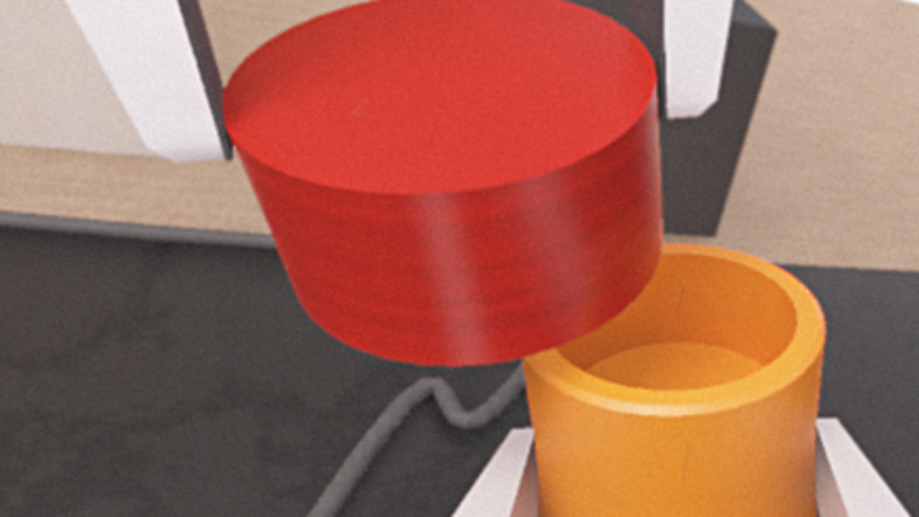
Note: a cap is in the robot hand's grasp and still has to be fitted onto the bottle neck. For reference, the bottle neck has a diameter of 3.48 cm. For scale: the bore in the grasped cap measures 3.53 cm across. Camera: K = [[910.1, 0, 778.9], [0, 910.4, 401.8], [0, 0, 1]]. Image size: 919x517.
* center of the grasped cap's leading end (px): (485, 244)
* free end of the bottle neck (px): (673, 314)
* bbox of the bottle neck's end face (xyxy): [524, 244, 818, 405]
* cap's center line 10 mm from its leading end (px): (467, 163)
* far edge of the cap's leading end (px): (485, 149)
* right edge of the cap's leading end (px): (661, 230)
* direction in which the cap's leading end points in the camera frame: [-0.06, 0.69, 0.73]
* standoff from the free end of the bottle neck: 0.008 m
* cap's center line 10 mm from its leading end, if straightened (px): (469, 156)
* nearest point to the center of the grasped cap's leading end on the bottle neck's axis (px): (672, 252)
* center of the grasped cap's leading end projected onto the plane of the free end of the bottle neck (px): (496, 307)

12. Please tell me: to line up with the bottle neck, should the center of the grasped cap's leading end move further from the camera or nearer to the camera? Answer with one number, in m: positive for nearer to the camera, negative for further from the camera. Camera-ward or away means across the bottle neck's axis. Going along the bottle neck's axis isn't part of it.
0.005

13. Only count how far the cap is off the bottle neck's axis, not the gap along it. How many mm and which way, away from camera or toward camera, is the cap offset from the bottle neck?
5 mm away from the camera.

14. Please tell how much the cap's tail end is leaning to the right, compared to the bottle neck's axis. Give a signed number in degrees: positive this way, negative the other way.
-1

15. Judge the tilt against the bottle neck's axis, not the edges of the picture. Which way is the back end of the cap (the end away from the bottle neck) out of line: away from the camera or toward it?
Toward it

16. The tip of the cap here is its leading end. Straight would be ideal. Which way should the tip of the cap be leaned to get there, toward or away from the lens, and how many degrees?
Toward the lens, 8°
